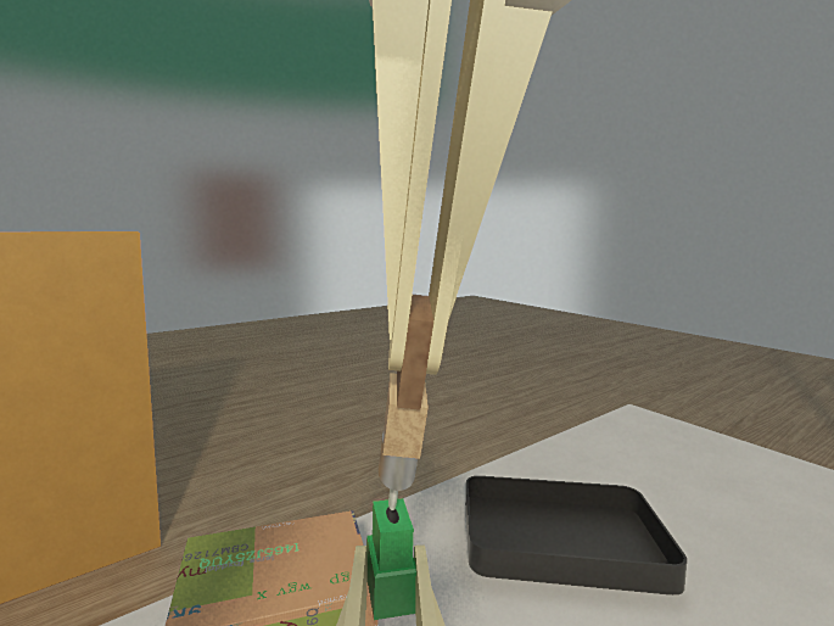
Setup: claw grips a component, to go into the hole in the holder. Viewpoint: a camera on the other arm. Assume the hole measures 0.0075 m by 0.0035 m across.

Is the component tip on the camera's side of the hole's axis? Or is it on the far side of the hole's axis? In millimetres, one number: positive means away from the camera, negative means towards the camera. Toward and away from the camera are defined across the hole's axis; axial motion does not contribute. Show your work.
Tip at (392, 502), hole at (392, 514)
Gap along the axis ≈ 3.2 mm
Pushed straight in, it lands at (392, 511)
Its miss has a component of 3.1 px away from the camera
Scale that way ≈ 2.23 px/mm
Offset = 3.1 / 2.23 = 1.4 mm
So: 1.4
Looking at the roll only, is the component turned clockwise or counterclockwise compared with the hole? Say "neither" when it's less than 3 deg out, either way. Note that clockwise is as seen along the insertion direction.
clockwise
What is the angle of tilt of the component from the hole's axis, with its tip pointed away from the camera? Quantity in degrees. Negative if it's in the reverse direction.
8
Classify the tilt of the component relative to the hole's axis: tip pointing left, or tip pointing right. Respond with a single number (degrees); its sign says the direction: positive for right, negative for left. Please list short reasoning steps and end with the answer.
Tip at (392, 502)
50 mm back along its center line: (412, 358)
If it were straight, that would be at (397, 347)
The difference has a component of 14.8 px right
At about 3.56 px/mm, that's 14.8 / 3.56 = 4.2 mm
Its rear end leans asin(4.2 / 50) = 5° that way, so its tip points left
So: -5
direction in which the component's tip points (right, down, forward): [-0.11, 0.94, 0.31]
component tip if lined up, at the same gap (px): (392, 505)
